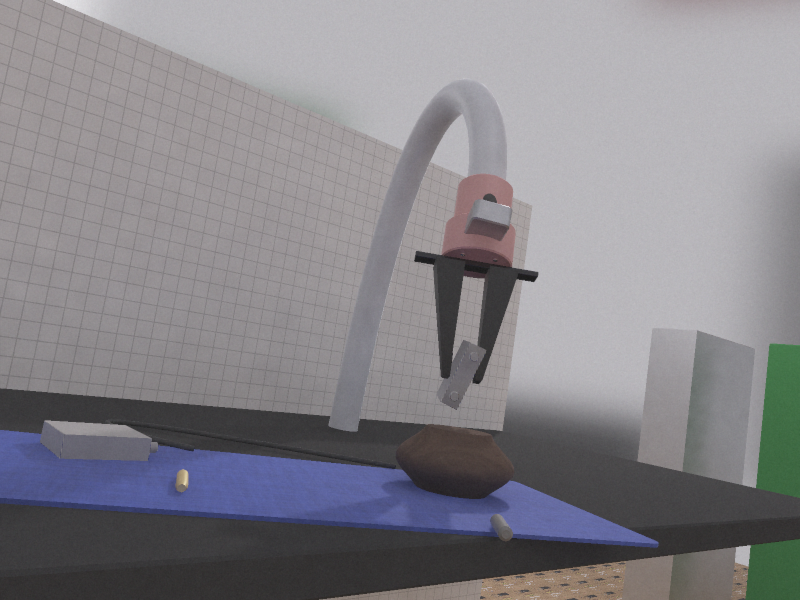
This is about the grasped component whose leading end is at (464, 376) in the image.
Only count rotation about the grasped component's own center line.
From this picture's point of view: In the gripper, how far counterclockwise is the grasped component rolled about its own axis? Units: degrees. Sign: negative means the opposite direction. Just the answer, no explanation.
-17

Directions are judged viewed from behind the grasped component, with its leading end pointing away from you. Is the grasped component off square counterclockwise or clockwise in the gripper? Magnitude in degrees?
Counterclockwise, 17°

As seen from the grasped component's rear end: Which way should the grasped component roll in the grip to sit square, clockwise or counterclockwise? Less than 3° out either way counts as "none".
Clockwise
